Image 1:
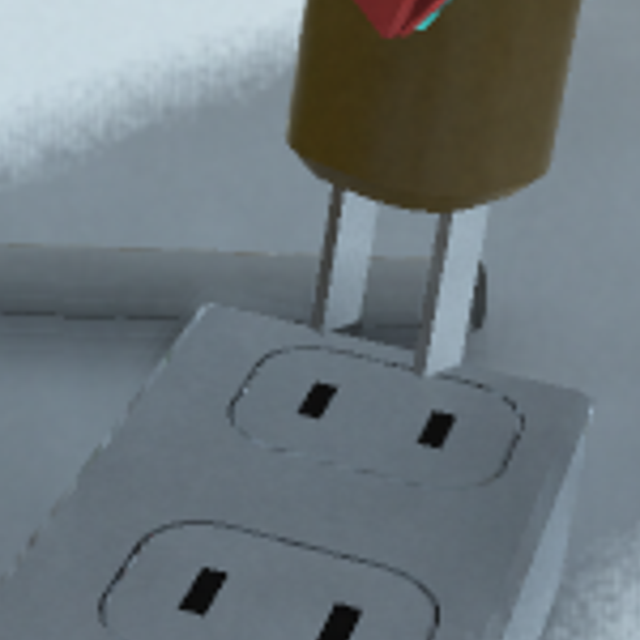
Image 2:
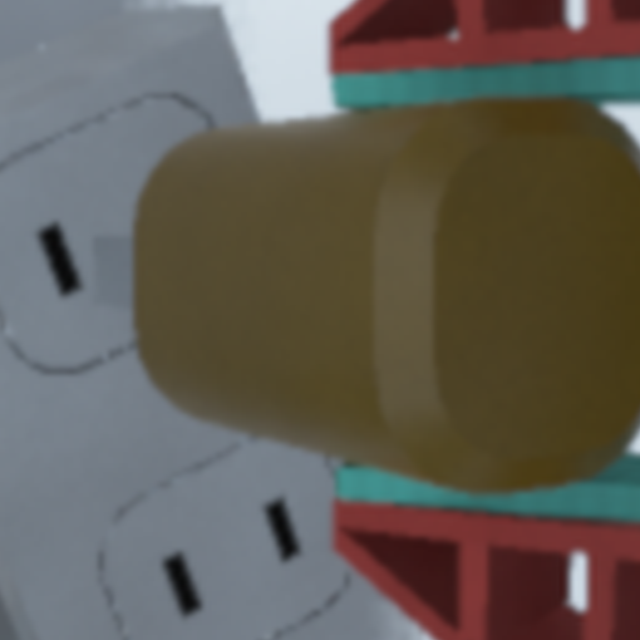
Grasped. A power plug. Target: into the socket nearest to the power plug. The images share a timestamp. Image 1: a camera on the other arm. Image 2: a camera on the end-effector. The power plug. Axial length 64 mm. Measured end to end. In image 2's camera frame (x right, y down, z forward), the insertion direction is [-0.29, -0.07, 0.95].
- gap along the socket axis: 9.1 mm
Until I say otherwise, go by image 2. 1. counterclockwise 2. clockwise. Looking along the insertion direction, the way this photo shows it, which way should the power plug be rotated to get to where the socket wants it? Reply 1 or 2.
1
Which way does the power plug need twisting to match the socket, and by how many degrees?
Counterclockwise, 23°
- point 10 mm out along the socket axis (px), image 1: (389, 329)
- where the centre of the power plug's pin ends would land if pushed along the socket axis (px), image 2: (125, 256)
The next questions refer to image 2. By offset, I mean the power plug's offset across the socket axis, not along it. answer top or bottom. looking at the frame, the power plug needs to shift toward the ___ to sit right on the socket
top
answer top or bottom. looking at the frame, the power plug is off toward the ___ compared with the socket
bottom
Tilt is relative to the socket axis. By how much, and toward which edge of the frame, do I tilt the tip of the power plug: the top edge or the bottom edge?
5° toward the top edge
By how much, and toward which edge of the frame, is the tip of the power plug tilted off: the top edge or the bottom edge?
5° toward the bottom edge
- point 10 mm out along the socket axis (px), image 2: (156, 245)
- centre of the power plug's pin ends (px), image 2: (163, 267)
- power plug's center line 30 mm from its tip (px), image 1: (432, 63)
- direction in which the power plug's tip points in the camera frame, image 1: [-0.12, 0.93, 0.35]
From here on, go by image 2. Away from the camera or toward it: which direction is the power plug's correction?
Toward the camera.
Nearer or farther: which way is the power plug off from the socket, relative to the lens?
Farther
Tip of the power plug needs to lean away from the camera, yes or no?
No
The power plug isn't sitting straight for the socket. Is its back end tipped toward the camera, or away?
Toward
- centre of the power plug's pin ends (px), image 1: (384, 349)
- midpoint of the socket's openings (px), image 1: (376, 414)
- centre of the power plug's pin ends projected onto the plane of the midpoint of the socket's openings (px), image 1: (372, 427)
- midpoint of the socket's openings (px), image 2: (115, 234)
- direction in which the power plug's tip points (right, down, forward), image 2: [-0.25, 0.03, 0.97]
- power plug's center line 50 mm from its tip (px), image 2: (437, 288)
